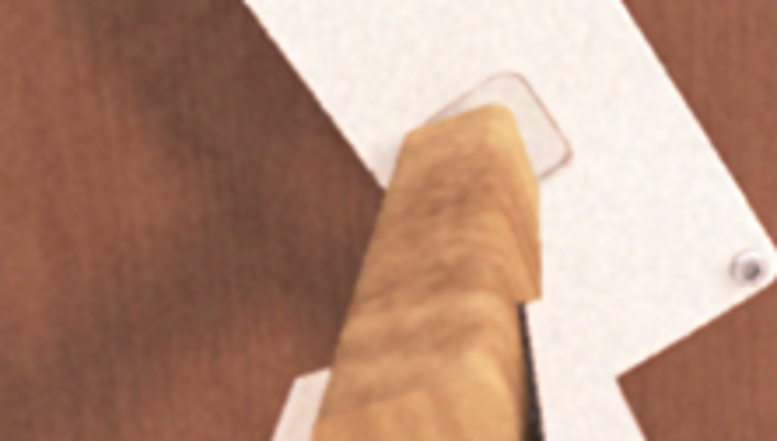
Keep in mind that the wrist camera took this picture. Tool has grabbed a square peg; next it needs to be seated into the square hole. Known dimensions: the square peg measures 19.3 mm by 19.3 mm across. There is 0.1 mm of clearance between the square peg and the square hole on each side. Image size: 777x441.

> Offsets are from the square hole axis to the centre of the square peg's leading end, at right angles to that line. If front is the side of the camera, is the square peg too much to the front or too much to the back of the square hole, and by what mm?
Too much to the back, 3 mm.
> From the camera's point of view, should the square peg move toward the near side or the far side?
Toward the near side.
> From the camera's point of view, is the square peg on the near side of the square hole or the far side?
The far side.
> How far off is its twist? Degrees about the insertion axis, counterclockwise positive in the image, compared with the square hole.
-14
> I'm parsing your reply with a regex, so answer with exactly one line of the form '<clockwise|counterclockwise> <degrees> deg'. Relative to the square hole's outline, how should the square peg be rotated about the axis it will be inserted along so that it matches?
counterclockwise 14 deg
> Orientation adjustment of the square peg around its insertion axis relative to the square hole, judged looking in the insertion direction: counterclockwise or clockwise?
counterclockwise
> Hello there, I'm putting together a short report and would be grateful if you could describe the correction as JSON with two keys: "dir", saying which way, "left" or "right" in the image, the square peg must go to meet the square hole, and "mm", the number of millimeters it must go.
{"dir": "right", "mm": 4}
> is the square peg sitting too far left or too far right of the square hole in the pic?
too far left
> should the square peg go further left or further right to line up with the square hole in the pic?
further right
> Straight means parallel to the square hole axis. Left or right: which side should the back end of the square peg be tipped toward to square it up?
Right
